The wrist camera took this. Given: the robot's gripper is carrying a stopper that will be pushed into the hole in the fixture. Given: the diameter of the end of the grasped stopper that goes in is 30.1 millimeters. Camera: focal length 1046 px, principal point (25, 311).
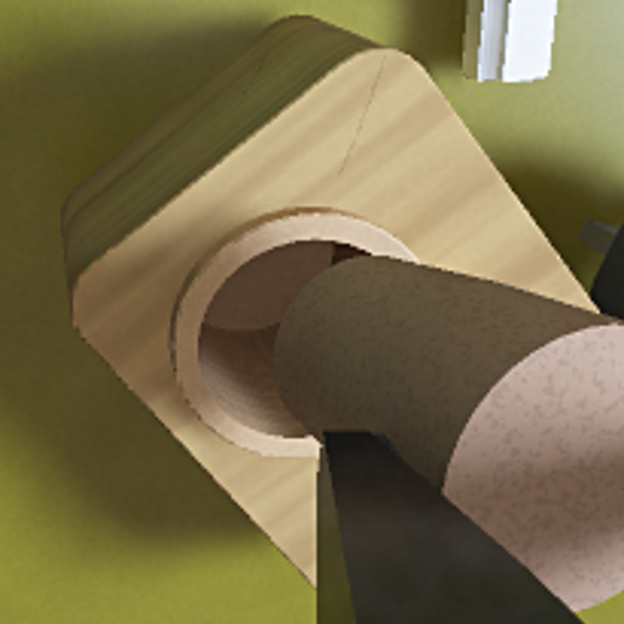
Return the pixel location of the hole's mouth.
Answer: (305, 342)

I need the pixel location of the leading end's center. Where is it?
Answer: (360, 347)

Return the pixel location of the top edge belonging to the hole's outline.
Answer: (316, 239)

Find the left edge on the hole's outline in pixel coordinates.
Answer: (197, 342)

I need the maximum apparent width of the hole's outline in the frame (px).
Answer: 221 px

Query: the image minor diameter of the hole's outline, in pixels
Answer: 192 px

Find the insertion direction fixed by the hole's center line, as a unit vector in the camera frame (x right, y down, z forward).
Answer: [0.00, -0.37, 0.93]

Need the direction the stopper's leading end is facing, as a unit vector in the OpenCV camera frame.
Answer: [-0.24, -0.28, 0.93]

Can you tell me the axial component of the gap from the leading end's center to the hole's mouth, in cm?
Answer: 0.59 cm

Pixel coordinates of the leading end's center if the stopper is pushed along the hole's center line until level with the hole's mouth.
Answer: (347, 331)

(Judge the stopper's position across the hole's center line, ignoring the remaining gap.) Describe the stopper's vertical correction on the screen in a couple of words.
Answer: Move it down

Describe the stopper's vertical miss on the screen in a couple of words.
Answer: Too far up

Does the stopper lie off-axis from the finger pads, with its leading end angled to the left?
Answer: Yes

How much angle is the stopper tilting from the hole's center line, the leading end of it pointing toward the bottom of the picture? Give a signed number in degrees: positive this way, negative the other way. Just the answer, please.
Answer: +5

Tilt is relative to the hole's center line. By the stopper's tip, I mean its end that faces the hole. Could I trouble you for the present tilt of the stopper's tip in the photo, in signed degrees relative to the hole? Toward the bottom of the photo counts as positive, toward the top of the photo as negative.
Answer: +5°

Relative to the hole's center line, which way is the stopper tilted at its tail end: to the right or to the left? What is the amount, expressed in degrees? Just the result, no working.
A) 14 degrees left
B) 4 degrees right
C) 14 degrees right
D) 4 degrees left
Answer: C
